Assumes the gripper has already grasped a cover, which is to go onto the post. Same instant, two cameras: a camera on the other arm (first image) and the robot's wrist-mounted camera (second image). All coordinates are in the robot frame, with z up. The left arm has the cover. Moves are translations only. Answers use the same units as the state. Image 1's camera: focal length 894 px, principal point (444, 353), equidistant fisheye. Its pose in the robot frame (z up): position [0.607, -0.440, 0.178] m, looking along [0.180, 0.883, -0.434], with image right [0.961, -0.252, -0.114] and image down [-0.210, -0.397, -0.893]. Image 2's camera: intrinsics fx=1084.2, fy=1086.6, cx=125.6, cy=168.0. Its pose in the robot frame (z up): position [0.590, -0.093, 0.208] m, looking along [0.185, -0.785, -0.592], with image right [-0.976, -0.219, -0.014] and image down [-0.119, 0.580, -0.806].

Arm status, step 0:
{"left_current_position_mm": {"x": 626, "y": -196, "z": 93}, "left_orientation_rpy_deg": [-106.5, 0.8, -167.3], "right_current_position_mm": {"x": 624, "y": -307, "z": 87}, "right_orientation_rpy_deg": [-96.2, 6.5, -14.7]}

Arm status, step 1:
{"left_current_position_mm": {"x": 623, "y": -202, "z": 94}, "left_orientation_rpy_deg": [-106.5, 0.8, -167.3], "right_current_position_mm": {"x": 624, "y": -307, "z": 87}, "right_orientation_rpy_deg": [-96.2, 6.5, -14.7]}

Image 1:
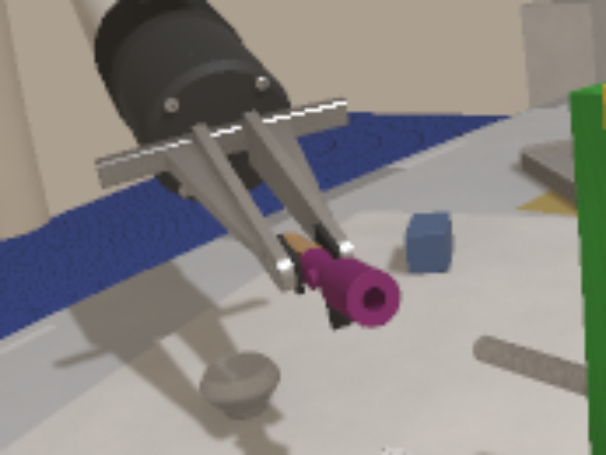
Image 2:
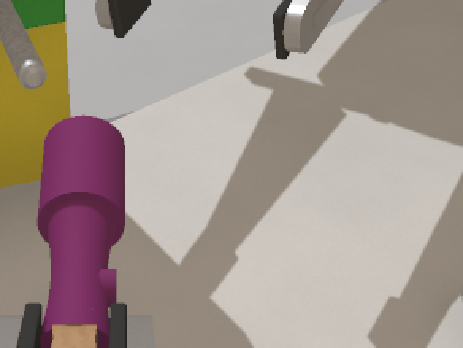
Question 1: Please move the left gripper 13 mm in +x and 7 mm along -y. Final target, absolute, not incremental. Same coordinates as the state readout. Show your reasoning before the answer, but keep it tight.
Now at {"x": 623, "y": -202, "z": 94}
Move by {"x": 13, "y": -7, "z": 0}
x: 623 + 13 = 636
y: -202 - 7 = -209
z: 94 + 0 = 94
Final answer: {"x": 636, "y": -209, "z": 94}

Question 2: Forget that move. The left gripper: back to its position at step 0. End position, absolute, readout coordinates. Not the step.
{"x": 626, "y": -196, "z": 93}

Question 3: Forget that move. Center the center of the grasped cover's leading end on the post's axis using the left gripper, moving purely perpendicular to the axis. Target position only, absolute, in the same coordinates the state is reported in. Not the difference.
{"x": 624, "y": -201, "z": 89}
